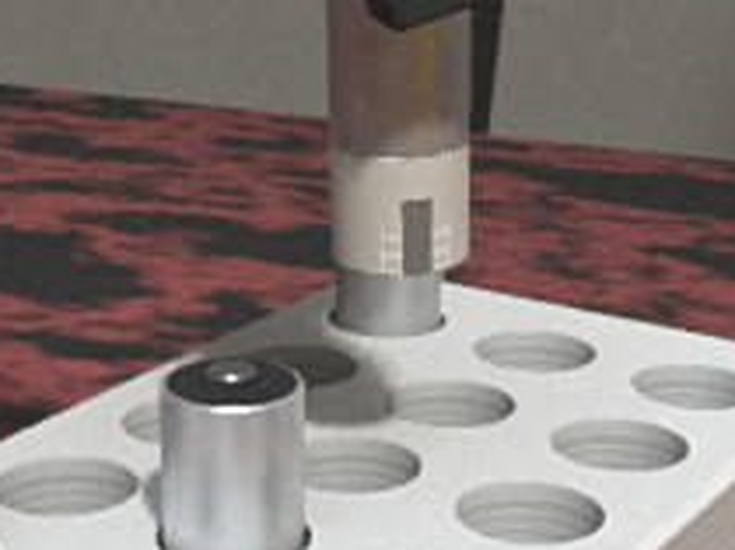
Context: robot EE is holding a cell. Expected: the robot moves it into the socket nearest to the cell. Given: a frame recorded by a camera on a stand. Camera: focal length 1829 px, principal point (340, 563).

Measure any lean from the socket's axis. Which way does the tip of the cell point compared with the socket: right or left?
Right

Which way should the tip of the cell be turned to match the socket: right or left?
Left

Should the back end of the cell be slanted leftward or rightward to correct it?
It should be slanted rightward.

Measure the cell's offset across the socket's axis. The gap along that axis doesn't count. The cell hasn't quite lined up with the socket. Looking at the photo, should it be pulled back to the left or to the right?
It should be pulled back to the left.

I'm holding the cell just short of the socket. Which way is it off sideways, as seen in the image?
Right.

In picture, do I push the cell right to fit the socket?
No
